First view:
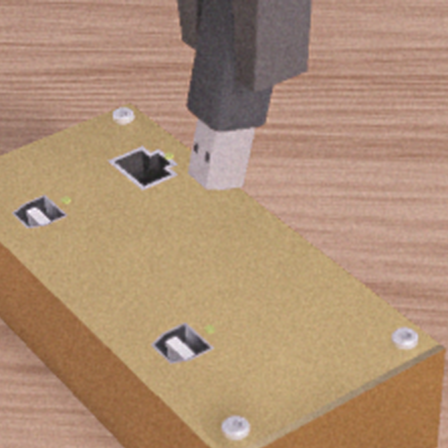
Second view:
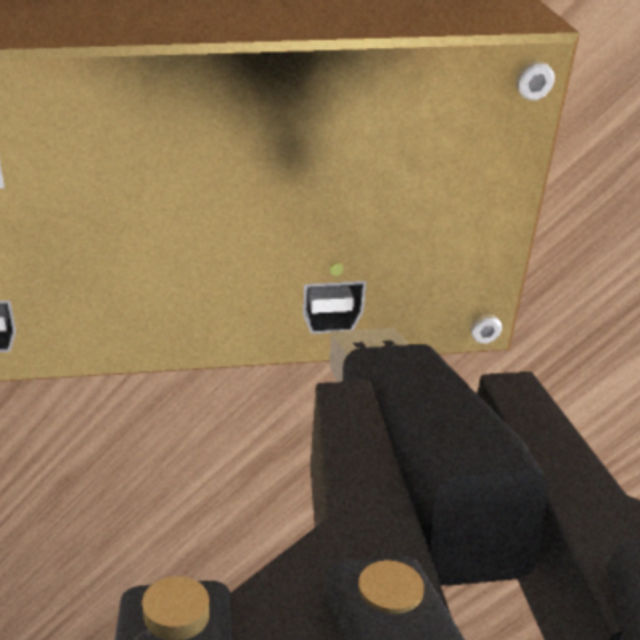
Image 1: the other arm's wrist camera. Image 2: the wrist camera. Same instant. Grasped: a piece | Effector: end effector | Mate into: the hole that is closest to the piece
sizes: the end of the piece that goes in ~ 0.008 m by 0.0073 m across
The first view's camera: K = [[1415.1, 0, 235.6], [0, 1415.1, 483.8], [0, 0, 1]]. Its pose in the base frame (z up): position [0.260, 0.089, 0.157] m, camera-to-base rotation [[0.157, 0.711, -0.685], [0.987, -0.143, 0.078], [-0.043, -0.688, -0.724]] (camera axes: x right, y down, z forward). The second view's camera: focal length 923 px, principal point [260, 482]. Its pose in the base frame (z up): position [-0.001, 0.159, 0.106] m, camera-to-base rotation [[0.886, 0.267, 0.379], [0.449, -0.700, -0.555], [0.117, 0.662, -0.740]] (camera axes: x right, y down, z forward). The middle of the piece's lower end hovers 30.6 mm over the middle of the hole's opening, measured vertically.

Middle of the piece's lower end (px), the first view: [213, 179]
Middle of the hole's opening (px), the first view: [180, 344]
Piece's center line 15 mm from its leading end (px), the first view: [228, 100]
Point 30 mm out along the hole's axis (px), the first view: [167, 213]
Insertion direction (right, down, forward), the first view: [0.04, 0.69, 0.72]
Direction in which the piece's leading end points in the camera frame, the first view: [-0.18, 0.76, 0.62]
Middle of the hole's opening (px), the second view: [333, 308]
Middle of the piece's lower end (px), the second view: [361, 357]
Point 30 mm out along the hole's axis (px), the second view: [373, 426]
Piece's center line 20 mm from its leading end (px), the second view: [407, 420]
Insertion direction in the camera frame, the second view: [-0.12, -0.66, 0.74]
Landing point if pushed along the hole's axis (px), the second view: [320, 241]
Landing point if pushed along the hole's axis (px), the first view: [221, 313]

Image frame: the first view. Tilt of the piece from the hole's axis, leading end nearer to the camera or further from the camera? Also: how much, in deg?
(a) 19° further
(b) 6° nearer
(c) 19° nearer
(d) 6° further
b

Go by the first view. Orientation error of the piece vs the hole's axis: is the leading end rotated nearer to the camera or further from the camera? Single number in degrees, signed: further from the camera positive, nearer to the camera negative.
-6

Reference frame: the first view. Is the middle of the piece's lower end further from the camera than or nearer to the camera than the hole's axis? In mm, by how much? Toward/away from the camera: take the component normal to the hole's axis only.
8 mm further

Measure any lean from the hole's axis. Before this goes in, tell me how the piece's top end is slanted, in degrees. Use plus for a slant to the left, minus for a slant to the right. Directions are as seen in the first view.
-13°

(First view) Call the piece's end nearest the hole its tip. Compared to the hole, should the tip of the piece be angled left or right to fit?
Right.

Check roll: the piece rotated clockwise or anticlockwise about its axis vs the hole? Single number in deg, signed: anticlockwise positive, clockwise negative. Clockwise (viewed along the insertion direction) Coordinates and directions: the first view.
-1

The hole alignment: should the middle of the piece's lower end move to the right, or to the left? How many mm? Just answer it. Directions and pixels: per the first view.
8 mm left

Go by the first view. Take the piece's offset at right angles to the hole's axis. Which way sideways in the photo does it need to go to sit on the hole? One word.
left
